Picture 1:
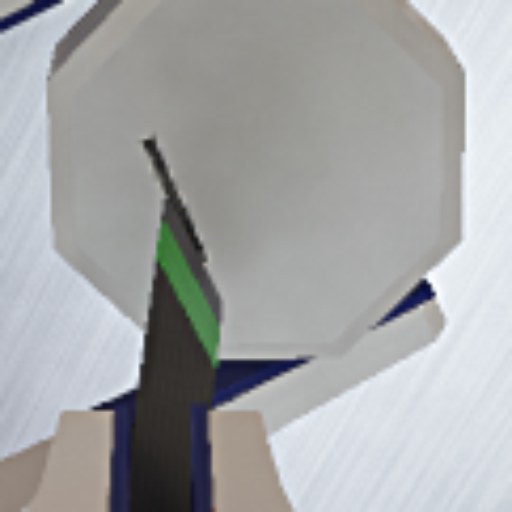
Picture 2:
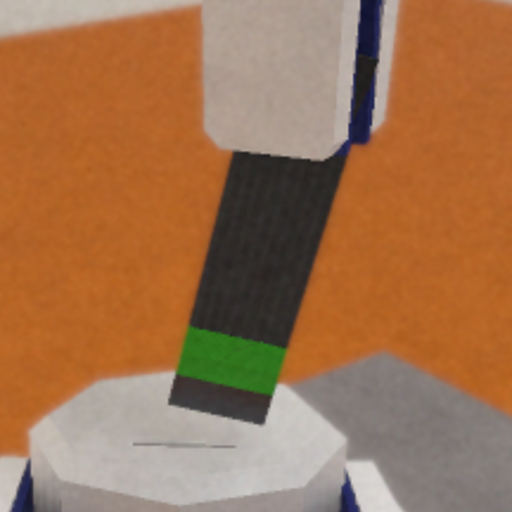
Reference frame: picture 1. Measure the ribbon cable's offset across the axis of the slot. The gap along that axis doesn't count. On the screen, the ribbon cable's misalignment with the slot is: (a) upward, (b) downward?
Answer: (b) downward
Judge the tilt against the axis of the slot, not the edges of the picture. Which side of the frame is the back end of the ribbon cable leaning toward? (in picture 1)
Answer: Left
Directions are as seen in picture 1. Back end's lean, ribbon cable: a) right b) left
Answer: b
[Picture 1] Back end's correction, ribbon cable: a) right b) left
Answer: a
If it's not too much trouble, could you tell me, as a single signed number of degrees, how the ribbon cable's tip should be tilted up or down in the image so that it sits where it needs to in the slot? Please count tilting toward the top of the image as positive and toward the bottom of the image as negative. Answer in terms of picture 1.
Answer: -16°
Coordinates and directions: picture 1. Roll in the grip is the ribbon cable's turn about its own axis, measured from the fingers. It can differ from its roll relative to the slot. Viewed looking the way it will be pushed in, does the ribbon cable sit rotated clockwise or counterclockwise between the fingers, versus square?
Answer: counterclockwise
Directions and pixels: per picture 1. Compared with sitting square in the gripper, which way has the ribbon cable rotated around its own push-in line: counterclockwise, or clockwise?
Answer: It has rotated counterclockwise, by 25 degrees.
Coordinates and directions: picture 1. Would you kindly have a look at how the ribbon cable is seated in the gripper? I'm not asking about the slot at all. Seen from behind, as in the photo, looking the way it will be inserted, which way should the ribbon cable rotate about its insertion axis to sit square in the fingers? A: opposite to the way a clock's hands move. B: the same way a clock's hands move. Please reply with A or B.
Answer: B
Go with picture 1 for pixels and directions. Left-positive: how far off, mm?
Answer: -1.5 mm
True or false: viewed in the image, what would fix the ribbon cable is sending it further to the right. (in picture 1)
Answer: False
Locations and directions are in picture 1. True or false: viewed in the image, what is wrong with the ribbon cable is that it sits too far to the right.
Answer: True
